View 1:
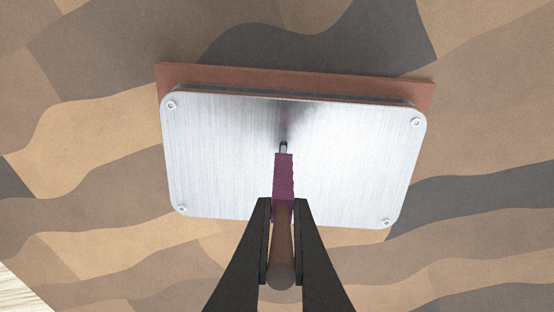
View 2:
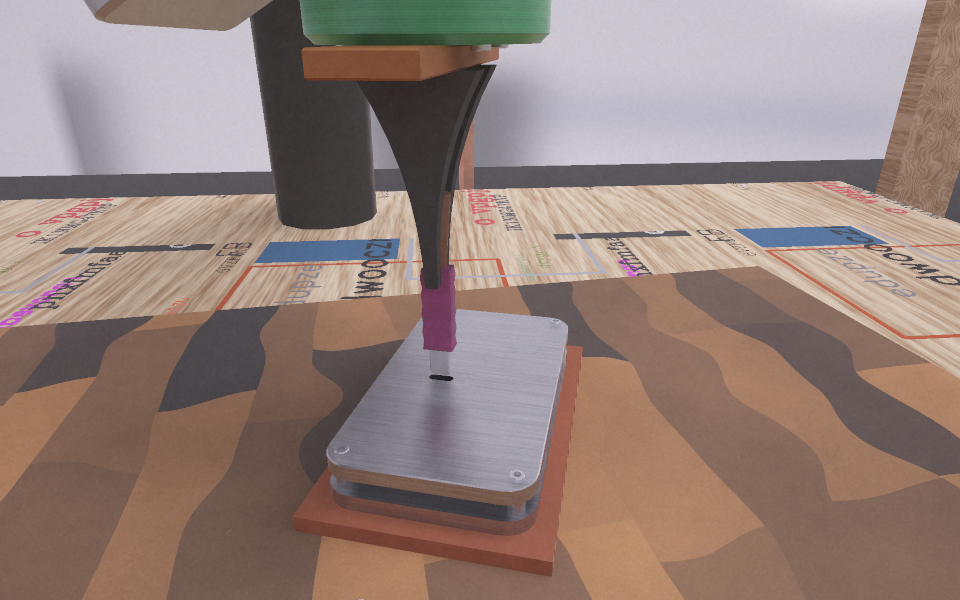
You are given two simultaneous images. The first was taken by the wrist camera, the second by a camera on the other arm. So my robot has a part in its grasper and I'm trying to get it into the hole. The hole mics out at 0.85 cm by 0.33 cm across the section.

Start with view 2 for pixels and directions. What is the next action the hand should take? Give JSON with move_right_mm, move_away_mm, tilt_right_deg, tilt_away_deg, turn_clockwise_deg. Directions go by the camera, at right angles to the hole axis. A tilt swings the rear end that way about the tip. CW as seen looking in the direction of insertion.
{"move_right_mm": 0.0, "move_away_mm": 0.0, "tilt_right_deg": 0, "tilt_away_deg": 0, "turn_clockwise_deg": 0}
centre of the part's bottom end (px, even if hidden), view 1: (283, 151)
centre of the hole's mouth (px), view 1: (283, 149)
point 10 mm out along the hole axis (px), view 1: (282, 161)
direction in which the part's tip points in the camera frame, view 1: [0.03, -0.48, 0.88]
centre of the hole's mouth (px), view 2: (441, 377)
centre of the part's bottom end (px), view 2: (441, 373)
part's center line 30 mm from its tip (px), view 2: (438, 292)
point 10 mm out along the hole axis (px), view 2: (440, 352)
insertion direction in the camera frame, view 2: [0.00, 0.91, 0.41]
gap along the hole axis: 2 mm
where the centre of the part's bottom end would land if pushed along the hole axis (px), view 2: (441, 377)
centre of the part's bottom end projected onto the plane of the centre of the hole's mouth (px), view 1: (283, 149)
